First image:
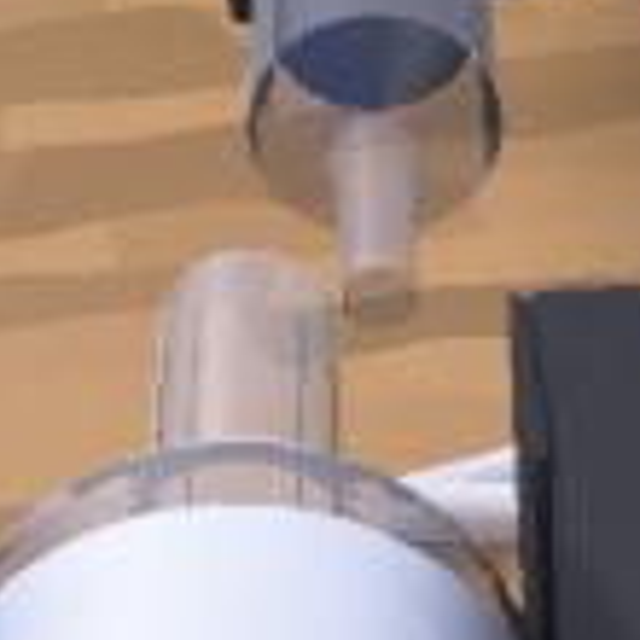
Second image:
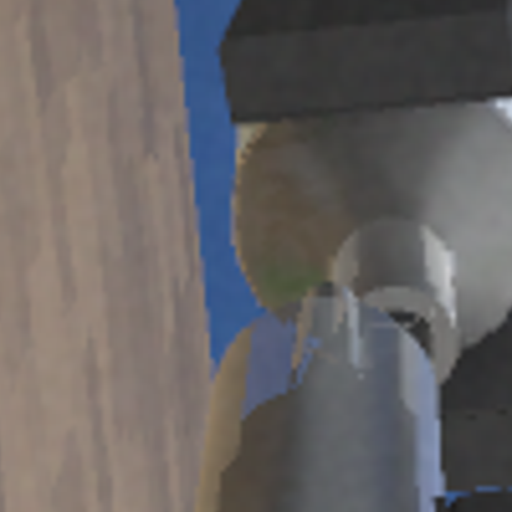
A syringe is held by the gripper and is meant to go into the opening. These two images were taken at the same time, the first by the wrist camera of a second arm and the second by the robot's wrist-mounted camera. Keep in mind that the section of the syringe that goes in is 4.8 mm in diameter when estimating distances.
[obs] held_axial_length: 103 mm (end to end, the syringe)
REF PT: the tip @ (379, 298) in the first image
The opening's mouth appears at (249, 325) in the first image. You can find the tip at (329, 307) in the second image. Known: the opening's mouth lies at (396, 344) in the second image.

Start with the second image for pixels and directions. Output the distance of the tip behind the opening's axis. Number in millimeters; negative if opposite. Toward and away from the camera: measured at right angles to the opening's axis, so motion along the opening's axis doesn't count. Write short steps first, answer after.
The second image: tip at (329, 307), opening at (396, 344)
The first image: tip at (379, 298), opening at (249, 325)
Let g be the gap along the axis, d the offset away from the second image's camera, and s the offset to the right in the second image
s ≈ -4.6 mm
In the second image it looks -2.8 mm out along the axis: 0.36 g + 0.93 d + 0.03 s = -2.8
In the first image it looks 1.5 mm out along the axis: 0.56 g - 0.17 d + 0.81 s = 1.5
Solving: g = 7.6 mm, d = -5.8 mm
Answer: -5.8
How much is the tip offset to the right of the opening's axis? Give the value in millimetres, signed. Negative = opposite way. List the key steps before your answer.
Tip at (329, 307), opening at (396, 344)
Gap along the axis ≈ 7.6 mm
Pushed straight in, it lands at (329, 270)
Its miss has a component of 64.6 px to the left
Scale that way ≈ 14.02 px/mm
Offset = 64.6 / 14.02 = 4.6 mm
Answer: -4.6
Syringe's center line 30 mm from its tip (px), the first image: (372, 23)
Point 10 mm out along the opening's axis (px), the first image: (252, 215)
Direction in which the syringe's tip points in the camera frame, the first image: [0.04, 0.43, -0.90]
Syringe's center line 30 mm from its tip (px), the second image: (321, 482)
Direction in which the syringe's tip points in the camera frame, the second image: [-0.04, -0.26, 0.97]
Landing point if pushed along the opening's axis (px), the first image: (381, 384)
